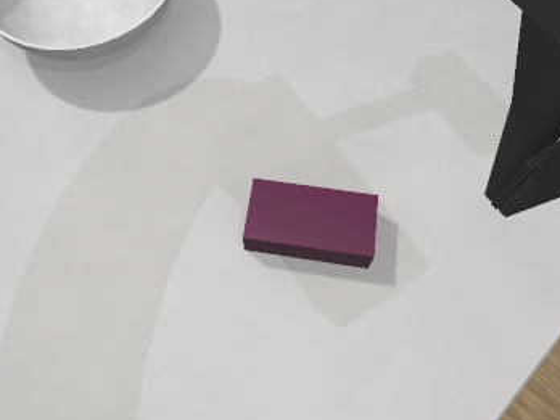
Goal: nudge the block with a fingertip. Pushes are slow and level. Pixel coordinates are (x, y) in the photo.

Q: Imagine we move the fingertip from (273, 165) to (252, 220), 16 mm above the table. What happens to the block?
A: It slides, and turns counterclockwise by about 35° (seen from above).
